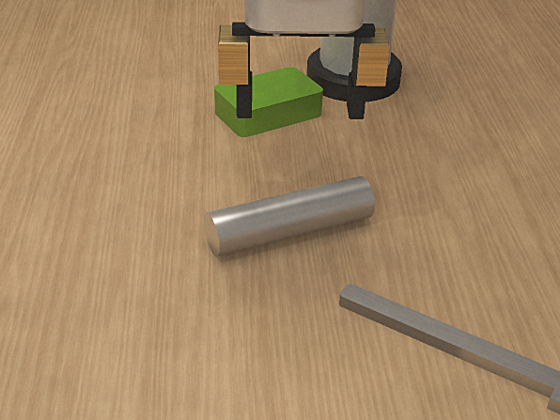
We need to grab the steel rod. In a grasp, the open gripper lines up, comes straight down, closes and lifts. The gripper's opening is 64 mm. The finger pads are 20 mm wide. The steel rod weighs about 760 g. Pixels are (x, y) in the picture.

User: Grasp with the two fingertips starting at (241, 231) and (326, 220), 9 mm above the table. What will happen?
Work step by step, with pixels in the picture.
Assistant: Way in: a finger hits the steel rod at (337, 186).
Answer: A finger hits the steel rod on the way in.
